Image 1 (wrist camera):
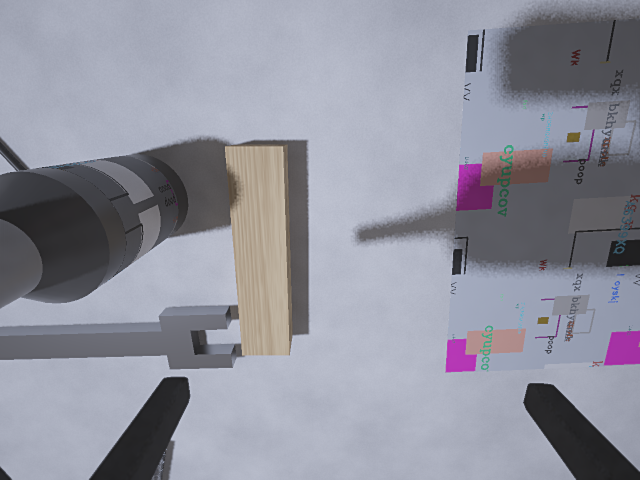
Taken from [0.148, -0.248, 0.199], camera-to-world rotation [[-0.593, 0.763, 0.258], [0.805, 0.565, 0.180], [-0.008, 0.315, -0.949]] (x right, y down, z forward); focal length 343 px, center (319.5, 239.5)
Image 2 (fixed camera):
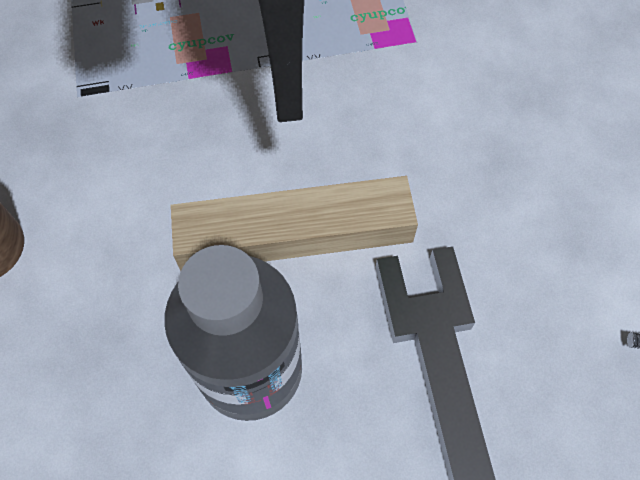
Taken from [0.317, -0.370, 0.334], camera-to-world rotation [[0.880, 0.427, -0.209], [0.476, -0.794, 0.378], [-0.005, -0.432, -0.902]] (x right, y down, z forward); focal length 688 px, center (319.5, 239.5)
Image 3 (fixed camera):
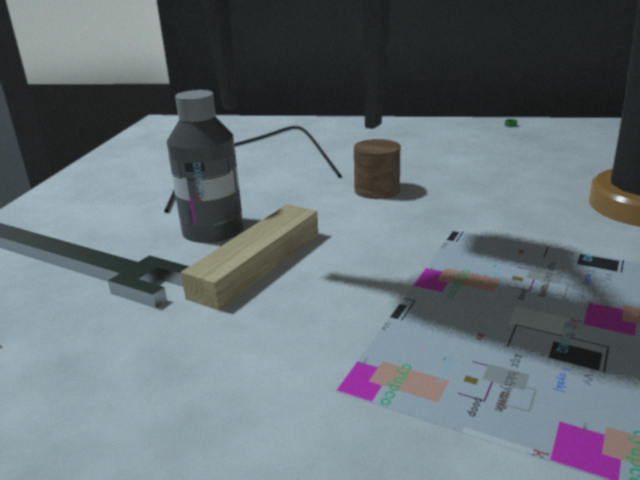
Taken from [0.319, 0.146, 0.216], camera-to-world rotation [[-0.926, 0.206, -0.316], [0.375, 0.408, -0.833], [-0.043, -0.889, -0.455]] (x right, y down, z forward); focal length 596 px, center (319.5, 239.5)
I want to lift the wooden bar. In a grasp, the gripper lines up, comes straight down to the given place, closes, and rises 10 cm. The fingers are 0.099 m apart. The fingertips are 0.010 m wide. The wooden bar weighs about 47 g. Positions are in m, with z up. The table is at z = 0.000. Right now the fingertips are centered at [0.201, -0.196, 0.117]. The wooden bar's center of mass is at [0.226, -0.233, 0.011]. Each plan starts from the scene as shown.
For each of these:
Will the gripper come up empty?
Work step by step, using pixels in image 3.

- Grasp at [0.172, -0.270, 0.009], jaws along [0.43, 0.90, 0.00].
Open fingertips: [302, 248] and [311, 196]
Their height above the table: 0.009 m
Way in: clear.
The fingers overlap it by 0.012 m from their tips.
They only catch its edge, so the first finger pushes it aside.
Answer: Yes

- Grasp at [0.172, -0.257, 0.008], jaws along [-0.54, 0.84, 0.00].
Open fingertips: [265, 214] and [366, 242]
Their height above the table: 0.008 m
Way in: clear.
The fingers overlap it by 0.014 m from their tips.
Width at the pads: 0.029 m
Once gripped, the pads press on it head-on.
Weight: about 47 g
Center of mass: [256, 251], 0.060 m horizontally from the middle of where it's gripped
The pads can hold that.
Answer: No
